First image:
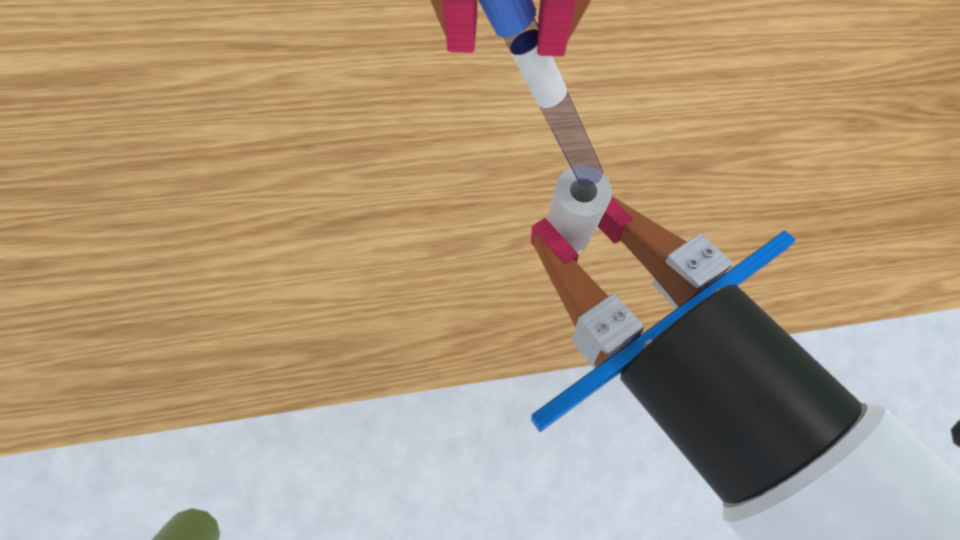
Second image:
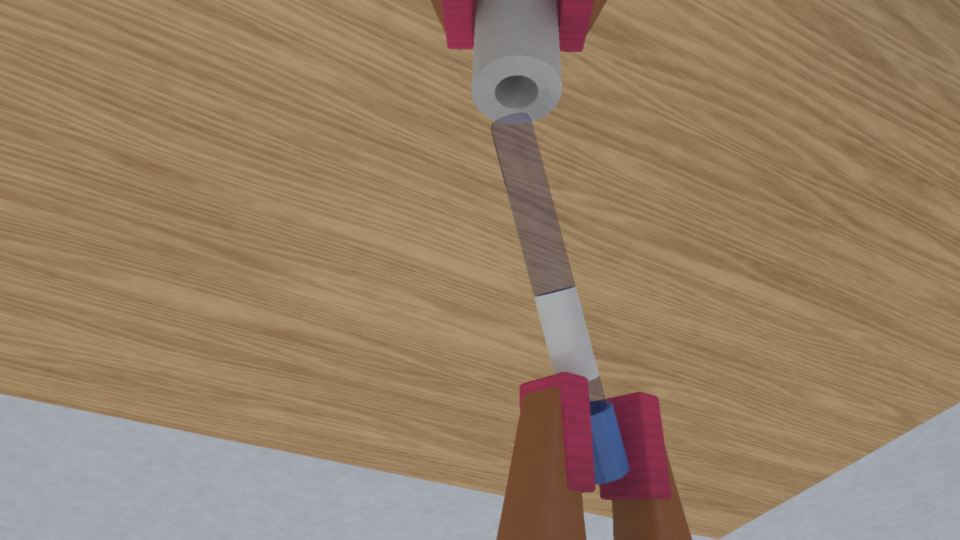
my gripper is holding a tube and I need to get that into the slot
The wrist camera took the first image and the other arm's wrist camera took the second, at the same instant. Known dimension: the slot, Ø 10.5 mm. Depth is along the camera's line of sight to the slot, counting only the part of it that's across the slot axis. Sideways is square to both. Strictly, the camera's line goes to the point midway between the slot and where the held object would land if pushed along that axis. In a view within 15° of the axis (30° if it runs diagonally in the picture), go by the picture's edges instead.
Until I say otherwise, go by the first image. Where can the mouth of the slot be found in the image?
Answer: (583, 190)
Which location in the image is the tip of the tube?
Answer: (590, 176)
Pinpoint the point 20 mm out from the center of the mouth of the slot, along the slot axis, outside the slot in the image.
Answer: (594, 162)
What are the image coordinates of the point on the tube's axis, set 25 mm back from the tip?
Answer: (568, 130)
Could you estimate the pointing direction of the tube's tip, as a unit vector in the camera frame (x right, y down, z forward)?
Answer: [0.47, 0.47, 0.75]
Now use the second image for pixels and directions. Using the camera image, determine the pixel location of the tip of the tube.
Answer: (509, 120)
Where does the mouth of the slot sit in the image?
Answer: (516, 92)
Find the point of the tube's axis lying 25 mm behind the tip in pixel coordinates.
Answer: (536, 223)
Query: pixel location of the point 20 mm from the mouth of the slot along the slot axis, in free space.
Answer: (516, 158)
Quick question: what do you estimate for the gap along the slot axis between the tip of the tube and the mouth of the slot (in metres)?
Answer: 0.0085 m
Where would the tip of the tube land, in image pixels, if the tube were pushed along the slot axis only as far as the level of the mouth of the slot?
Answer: (509, 93)
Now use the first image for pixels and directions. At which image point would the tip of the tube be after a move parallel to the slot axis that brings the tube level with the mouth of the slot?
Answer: (586, 187)
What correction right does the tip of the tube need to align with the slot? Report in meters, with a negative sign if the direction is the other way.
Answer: -0.0005
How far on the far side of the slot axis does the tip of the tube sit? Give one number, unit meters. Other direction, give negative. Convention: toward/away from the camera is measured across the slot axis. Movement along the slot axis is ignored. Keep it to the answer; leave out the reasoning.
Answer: 0.0015
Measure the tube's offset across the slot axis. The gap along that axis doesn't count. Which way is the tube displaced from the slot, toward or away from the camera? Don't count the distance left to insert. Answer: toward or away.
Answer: away
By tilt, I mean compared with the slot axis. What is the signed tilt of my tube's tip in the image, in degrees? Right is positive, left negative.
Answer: 29°
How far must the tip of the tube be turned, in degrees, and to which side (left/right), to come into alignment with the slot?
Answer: 29 degrees, left
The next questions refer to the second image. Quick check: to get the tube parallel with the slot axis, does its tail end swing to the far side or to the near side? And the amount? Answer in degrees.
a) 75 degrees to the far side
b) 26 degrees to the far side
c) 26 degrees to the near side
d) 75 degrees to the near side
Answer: c
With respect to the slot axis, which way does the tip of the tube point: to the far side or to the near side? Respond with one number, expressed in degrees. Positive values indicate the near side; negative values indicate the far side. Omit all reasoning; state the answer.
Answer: 26
